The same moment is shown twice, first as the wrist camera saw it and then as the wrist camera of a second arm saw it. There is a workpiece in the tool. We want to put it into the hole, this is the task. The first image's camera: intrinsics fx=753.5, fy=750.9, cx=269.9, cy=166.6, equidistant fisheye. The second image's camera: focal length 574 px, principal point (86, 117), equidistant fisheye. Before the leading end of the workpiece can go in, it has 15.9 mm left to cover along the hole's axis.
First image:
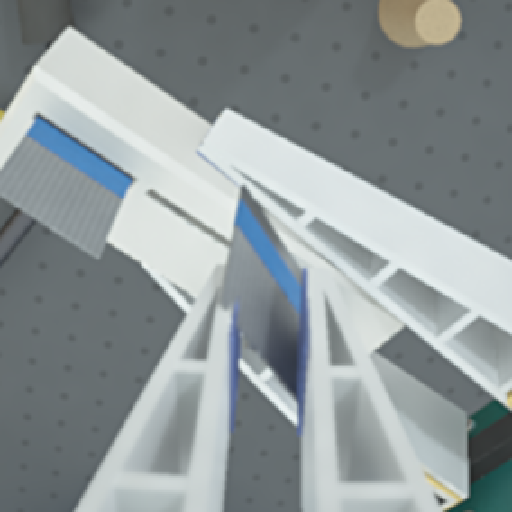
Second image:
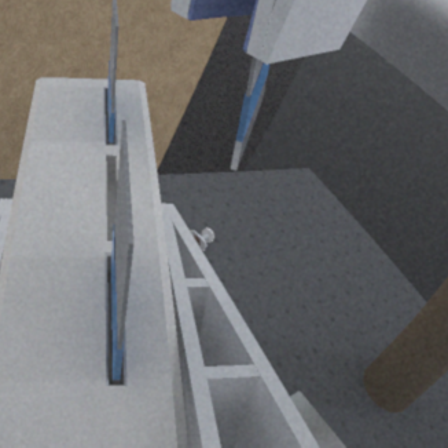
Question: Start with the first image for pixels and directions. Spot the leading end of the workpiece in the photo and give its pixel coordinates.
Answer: (275, 234)

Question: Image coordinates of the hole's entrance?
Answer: (195, 223)

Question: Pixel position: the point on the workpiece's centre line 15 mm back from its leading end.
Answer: (268, 300)

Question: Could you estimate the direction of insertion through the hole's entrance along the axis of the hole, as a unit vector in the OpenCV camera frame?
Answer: [0.07, -0.52, 0.85]

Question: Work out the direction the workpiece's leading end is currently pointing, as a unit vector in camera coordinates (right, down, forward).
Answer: [0.07, -0.52, 0.85]

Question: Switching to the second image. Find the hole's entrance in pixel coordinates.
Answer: (112, 192)

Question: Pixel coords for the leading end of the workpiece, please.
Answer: (248, 129)

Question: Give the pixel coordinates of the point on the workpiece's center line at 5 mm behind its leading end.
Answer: (255, 96)

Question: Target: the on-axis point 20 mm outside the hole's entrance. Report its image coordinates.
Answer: (119, 76)

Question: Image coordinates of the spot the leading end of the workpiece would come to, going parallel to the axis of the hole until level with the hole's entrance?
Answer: (229, 219)

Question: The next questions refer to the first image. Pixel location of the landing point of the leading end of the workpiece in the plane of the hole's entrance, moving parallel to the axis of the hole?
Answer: (282, 178)

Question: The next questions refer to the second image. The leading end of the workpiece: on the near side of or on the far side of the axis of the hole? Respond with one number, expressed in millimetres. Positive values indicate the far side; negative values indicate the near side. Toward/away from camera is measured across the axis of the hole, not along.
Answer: -2.5

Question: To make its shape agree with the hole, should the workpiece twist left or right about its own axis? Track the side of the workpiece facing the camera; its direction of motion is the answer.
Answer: Right

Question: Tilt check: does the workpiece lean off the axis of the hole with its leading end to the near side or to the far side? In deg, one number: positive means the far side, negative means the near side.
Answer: 0.0

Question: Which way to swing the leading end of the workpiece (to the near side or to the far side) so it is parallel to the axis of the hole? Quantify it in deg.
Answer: 0.0 deg

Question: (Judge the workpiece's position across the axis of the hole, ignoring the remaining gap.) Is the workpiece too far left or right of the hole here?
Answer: right

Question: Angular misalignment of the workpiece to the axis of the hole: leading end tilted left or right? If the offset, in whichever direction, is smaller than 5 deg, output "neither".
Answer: neither

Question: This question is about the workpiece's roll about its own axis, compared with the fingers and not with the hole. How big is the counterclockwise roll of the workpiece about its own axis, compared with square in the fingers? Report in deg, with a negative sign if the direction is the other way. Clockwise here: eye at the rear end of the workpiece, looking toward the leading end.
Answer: 30.8
